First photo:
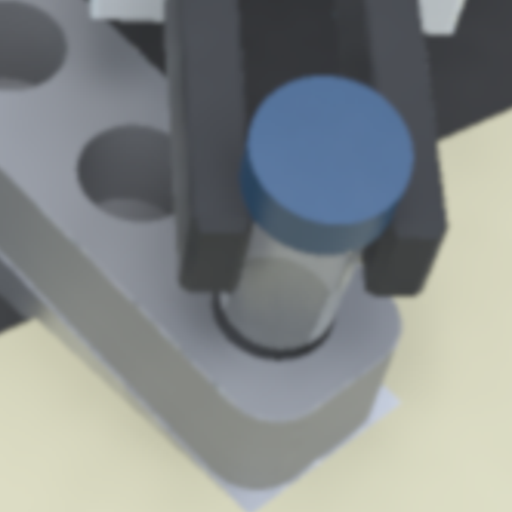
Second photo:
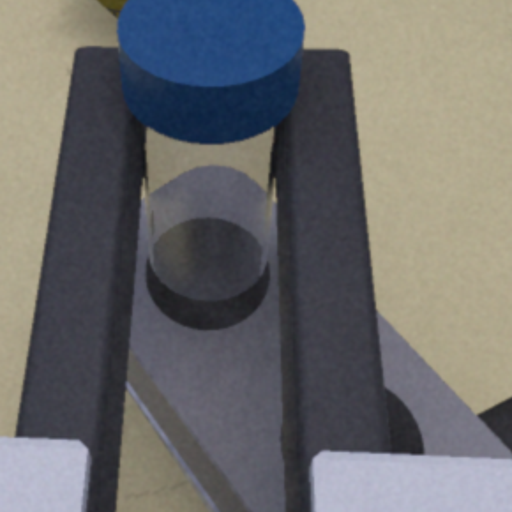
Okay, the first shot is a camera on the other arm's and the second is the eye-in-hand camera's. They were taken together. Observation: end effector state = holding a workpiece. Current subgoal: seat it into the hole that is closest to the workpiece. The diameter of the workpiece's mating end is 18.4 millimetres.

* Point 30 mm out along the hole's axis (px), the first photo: (304, 190)
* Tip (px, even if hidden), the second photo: (208, 254)

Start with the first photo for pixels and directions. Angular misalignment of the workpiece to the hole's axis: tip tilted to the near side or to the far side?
Far side

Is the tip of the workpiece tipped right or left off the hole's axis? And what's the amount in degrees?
Left, 2°

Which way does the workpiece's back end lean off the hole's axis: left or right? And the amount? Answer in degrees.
Right, 2°
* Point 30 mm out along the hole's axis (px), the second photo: (207, 168)
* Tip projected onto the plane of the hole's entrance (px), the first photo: (273, 312)
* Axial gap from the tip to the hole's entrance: 4.2 mm
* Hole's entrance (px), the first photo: (273, 308)
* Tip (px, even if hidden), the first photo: (277, 297)

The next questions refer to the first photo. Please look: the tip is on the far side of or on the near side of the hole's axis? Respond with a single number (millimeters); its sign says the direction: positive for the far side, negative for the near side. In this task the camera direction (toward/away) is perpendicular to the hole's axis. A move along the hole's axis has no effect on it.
-0.9

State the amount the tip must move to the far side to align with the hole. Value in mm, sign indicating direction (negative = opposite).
+0.9
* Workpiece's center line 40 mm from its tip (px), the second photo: (210, 58)
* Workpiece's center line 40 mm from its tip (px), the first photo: (324, 169)
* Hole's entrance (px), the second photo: (207, 271)
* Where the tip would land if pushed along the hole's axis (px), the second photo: (208, 266)

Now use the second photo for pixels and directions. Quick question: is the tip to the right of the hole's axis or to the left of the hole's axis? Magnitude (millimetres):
Right, 0.1 mm

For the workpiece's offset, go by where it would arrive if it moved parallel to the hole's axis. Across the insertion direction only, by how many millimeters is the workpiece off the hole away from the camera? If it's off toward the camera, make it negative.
+0.9 mm

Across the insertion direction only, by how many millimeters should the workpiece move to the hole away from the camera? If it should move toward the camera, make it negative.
-0.9 mm
